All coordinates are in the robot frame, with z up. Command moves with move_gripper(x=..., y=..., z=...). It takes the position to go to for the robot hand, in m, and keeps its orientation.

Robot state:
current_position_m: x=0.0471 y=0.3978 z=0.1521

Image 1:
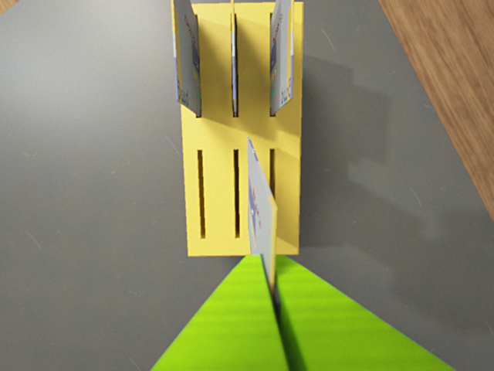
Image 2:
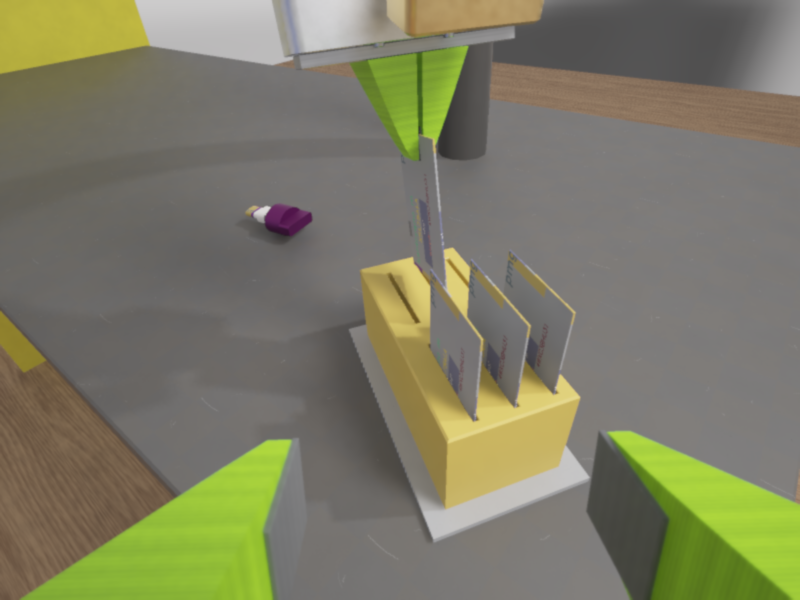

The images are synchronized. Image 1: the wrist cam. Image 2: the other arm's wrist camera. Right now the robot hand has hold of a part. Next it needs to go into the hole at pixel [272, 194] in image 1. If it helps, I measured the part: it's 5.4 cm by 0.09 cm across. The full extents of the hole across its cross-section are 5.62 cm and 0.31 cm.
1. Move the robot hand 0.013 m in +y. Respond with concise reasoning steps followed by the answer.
Now at x=0.0471 y=0.3978 z=0.1521
Move by x=0.0000 y=0.0130 z=0.0000
x: 0.0471 + 0.0000 = 0.0471
y: 0.3978 + 0.0130 = 0.4108
z: 0.1521 + 0.0000 = 0.1521
Answer: move_gripper(x=0.0471, y=0.4108, z=0.1521)
